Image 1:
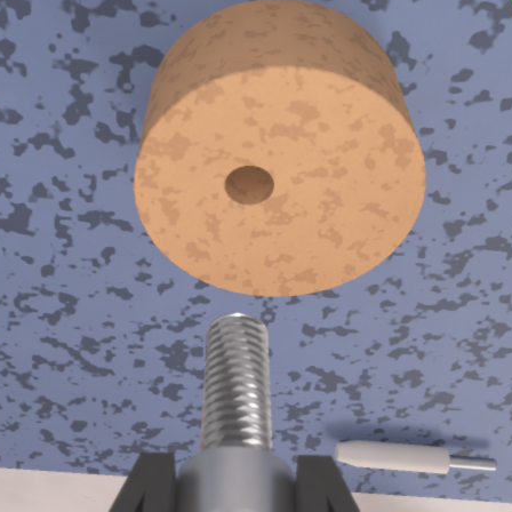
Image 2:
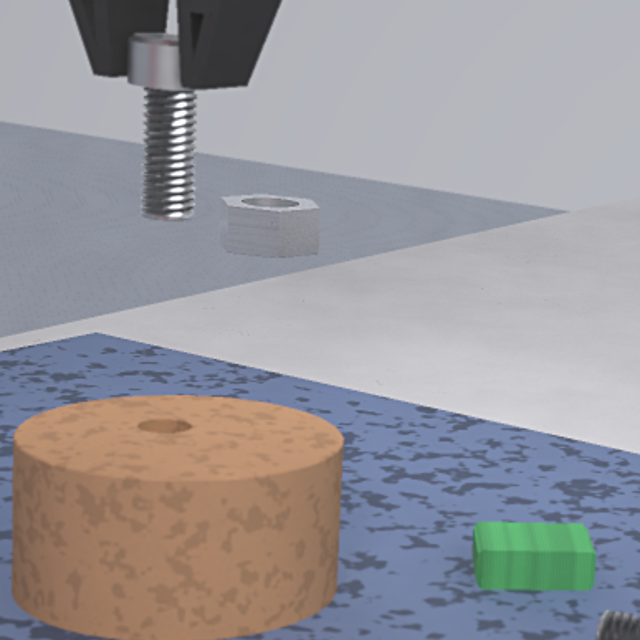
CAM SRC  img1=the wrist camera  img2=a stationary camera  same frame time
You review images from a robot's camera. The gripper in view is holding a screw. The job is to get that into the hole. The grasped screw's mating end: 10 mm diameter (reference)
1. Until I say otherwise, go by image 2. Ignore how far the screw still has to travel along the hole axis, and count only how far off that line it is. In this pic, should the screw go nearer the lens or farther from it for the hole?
Nearer
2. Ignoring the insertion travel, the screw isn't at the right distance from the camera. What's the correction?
Bring it closer to the camera.
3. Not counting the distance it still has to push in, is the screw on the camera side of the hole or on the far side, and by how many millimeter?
On the far side, 2.9 mm.
